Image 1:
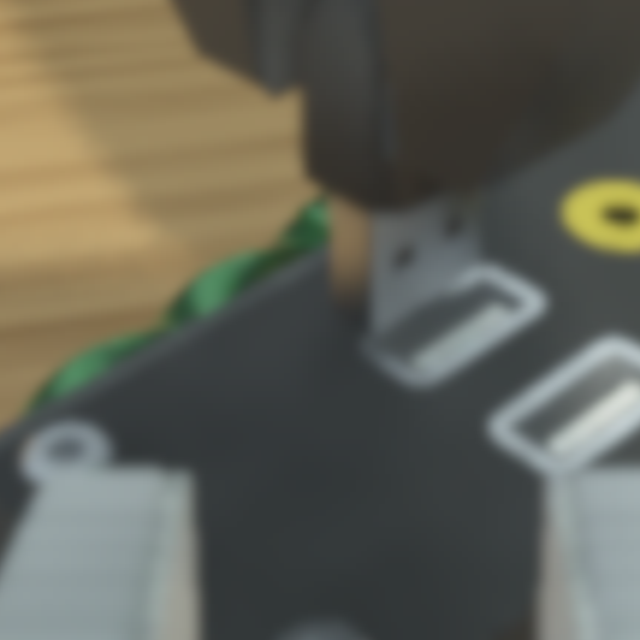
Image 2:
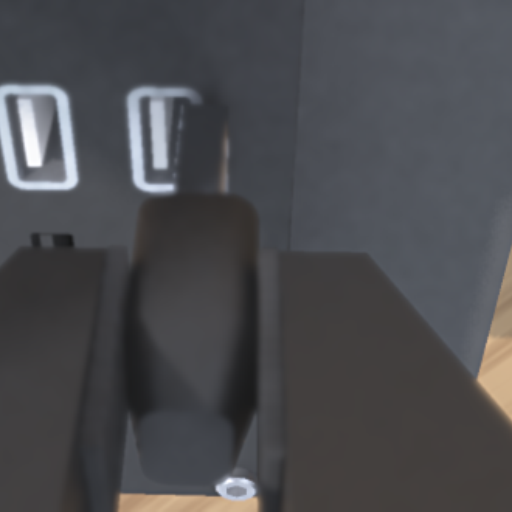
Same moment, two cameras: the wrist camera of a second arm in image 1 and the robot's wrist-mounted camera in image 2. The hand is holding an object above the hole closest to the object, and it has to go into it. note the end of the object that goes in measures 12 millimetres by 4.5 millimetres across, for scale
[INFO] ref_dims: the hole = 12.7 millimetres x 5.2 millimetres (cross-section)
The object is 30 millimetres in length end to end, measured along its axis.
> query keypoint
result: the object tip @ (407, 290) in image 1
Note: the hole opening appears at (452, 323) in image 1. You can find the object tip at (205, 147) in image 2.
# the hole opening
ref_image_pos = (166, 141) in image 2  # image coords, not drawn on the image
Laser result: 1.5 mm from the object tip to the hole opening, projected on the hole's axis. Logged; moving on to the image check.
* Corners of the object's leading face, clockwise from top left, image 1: (330, 312), (439, 245), (480, 269), (372, 338)
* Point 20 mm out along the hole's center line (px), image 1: (459, 98)
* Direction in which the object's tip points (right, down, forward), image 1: [0.01, 0.83, 0.56]
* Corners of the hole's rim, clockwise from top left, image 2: (138, 95), (191, 96), (193, 185), (144, 184)
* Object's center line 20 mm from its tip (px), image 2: (194, 326)
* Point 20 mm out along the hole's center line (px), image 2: (149, 317)
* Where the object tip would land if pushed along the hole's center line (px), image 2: (206, 135)
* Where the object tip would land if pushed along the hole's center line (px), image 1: (406, 306)
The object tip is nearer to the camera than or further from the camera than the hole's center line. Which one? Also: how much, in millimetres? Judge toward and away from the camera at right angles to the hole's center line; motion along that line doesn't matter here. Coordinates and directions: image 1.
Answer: Further, 2.0 mm
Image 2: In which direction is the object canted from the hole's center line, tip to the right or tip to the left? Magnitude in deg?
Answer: 0°
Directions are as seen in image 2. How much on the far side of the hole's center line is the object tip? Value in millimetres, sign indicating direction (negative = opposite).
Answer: -1.2
